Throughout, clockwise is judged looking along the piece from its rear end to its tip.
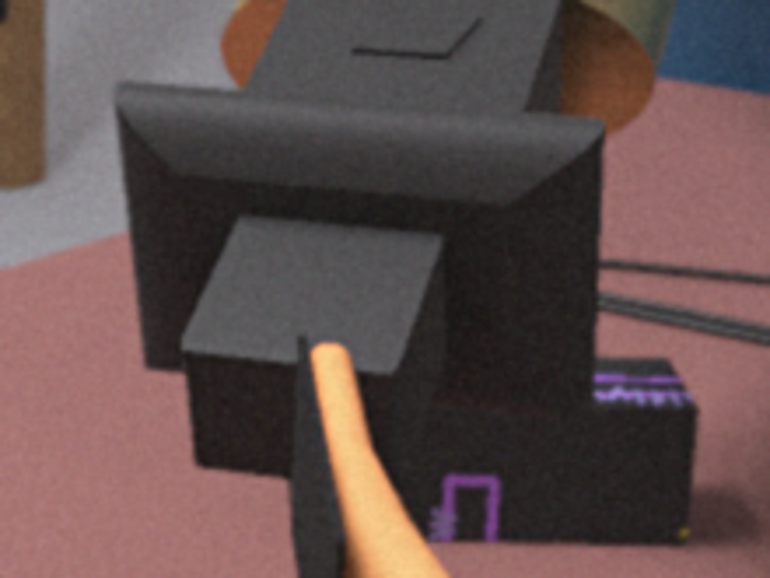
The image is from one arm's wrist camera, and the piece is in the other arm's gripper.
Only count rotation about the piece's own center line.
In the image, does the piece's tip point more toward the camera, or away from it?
Toward
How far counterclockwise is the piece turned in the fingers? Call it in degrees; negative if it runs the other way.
9
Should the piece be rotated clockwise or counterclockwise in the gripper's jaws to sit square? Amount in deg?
9° clockwise
